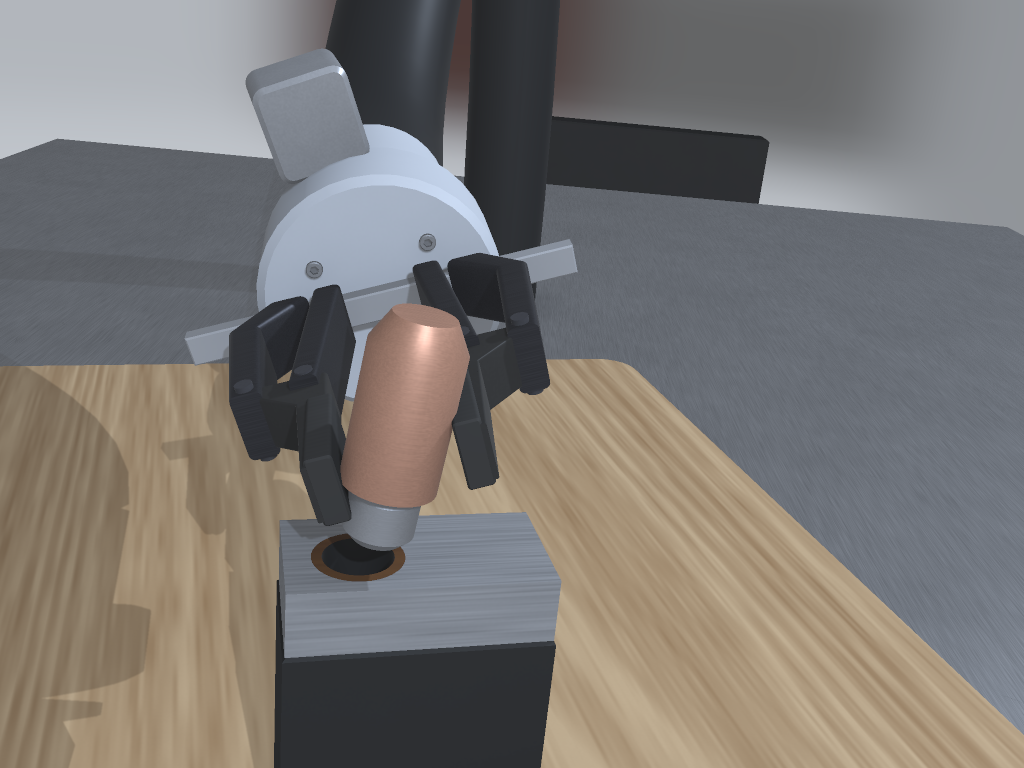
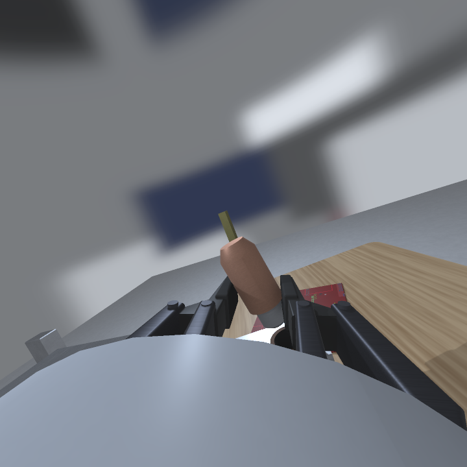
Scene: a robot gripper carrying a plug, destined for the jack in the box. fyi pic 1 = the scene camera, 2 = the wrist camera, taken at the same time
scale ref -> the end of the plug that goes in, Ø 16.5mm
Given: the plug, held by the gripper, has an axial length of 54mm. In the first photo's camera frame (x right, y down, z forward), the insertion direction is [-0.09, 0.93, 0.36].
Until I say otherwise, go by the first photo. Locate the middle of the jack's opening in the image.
[358, 556]
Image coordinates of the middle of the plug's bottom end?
[376, 537]
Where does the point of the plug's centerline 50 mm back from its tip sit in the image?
[422, 332]
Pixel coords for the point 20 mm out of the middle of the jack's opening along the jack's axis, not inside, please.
[361, 479]
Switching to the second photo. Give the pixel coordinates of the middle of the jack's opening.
[288, 338]
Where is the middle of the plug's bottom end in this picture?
[276, 321]
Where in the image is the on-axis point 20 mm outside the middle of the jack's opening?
[276, 307]
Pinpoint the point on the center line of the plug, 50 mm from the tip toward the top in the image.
[234, 248]
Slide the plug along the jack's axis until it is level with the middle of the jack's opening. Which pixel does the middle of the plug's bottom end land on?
[281, 333]
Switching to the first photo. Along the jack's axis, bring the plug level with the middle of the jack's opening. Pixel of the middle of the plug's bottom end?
[374, 569]
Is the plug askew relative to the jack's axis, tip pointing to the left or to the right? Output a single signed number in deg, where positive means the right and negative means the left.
-8.5
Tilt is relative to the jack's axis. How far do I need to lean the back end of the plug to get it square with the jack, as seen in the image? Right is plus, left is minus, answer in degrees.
-8.5°
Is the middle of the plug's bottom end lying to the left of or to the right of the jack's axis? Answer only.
Right
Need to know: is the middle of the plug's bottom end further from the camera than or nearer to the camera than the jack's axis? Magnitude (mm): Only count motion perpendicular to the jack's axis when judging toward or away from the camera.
Nearer, 5.5 mm
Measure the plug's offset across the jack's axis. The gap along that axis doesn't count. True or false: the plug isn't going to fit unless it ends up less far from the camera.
False
